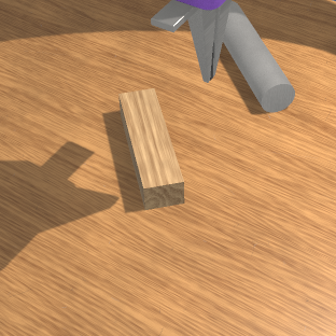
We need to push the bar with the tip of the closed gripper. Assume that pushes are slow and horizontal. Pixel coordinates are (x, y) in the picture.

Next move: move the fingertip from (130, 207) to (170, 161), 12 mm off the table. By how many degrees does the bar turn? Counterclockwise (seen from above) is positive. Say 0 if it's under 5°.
34
